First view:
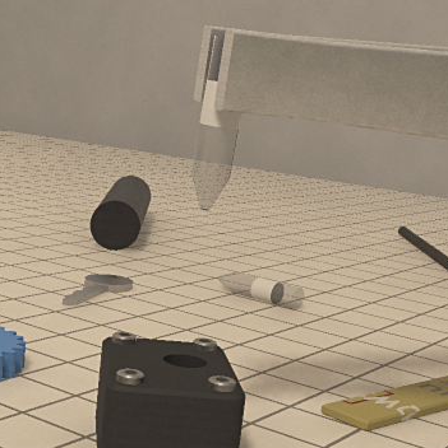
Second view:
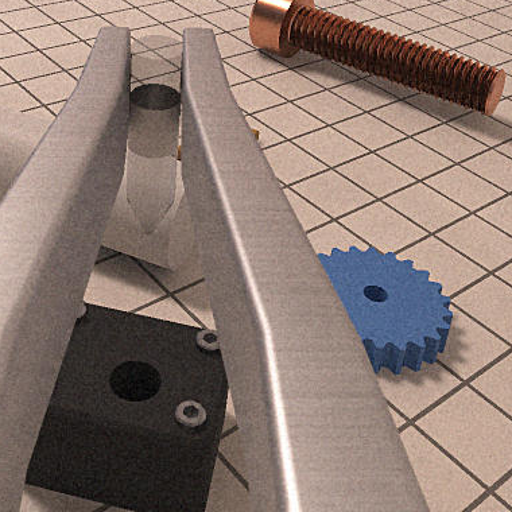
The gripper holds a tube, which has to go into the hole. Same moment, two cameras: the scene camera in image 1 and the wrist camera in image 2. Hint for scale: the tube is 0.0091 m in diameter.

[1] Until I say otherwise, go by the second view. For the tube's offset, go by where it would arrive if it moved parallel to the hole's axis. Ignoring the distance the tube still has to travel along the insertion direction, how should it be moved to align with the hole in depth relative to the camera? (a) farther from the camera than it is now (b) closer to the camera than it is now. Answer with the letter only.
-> a
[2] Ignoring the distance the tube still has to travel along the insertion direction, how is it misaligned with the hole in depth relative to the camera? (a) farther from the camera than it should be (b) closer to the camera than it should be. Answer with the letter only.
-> b
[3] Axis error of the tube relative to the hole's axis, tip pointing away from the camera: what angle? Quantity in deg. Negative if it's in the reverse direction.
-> +3
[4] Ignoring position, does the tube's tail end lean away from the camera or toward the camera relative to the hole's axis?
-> Toward
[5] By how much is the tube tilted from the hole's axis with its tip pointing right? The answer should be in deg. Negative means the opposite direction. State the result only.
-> +2
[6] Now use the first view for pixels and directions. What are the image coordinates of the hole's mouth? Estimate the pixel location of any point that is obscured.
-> (185, 360)
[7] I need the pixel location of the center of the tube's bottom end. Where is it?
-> (204, 209)
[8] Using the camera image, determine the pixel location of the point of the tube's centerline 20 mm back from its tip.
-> (219, 125)
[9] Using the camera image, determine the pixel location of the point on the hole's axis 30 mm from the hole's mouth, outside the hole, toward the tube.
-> (198, 241)
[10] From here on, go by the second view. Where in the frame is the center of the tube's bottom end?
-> (149, 231)
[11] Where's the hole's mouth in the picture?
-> (135, 380)
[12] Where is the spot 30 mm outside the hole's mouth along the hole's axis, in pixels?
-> (145, 262)
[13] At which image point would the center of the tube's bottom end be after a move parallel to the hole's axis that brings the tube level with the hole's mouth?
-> (135, 383)
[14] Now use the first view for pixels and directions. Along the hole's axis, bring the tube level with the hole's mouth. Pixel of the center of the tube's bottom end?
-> (187, 360)
